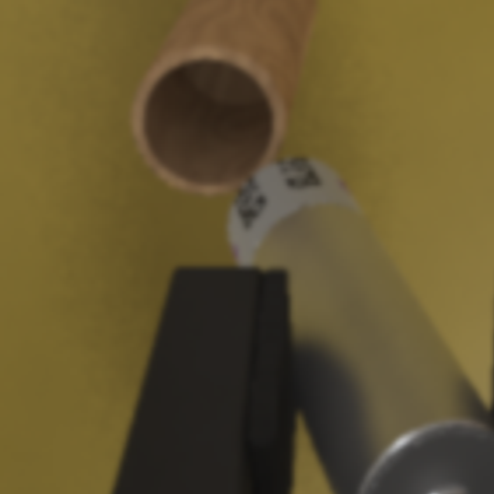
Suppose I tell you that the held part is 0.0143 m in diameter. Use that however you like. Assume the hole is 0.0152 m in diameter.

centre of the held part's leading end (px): (289, 217)
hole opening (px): (208, 122)
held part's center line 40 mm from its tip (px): (401, 432)
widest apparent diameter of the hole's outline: 131 px
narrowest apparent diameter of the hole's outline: 125 px
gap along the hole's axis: 2.3 mm
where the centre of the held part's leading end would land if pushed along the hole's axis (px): (291, 207)

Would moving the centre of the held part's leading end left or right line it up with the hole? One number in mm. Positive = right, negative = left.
-12.1

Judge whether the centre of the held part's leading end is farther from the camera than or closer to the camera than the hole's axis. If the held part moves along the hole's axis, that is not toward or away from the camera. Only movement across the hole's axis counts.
farther

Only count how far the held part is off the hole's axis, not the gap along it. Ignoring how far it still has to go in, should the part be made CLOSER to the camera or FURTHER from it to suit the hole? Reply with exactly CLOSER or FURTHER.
CLOSER

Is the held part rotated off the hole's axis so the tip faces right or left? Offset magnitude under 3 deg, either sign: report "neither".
left

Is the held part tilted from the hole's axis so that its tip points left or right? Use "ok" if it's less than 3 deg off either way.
left
